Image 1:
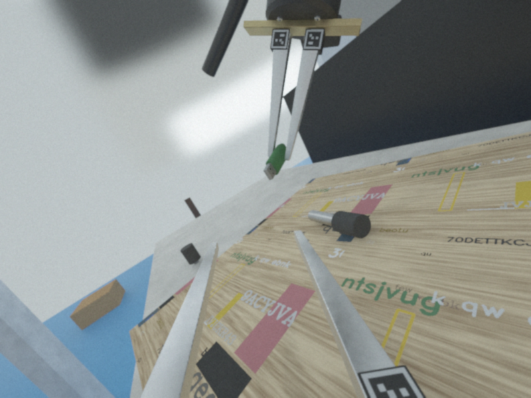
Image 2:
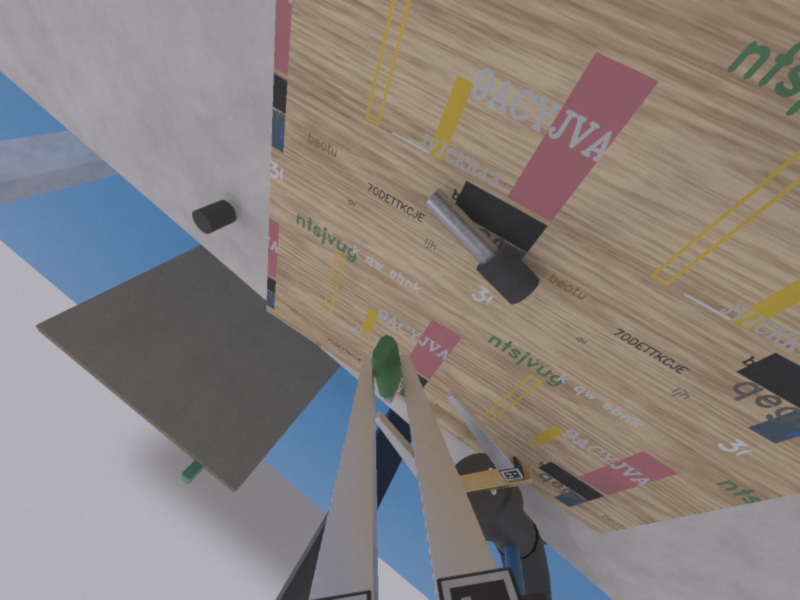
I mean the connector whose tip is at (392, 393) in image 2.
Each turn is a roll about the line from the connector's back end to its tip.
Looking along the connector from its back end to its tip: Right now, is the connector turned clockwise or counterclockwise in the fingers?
Clockwise
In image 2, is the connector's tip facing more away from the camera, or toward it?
Away
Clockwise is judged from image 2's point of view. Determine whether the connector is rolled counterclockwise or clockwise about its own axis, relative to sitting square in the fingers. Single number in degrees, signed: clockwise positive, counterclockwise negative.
32
